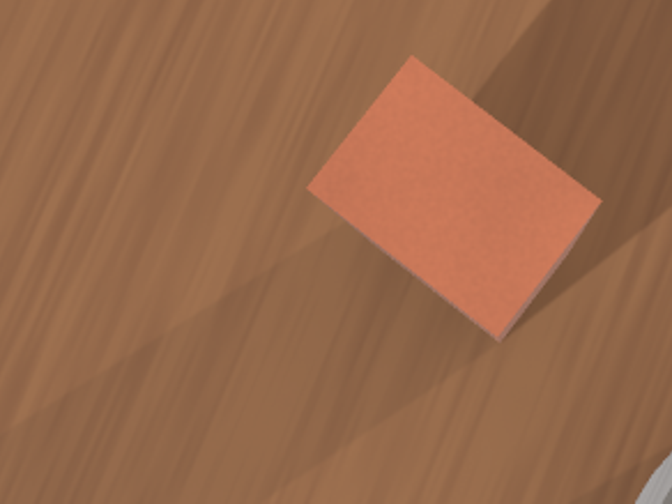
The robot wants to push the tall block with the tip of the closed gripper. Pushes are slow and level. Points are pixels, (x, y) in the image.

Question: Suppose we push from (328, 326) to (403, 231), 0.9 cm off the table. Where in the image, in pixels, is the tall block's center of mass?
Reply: (464, 228)

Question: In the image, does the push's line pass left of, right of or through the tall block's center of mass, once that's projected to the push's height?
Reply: Left of it

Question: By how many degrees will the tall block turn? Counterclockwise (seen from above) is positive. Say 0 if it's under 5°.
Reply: -16
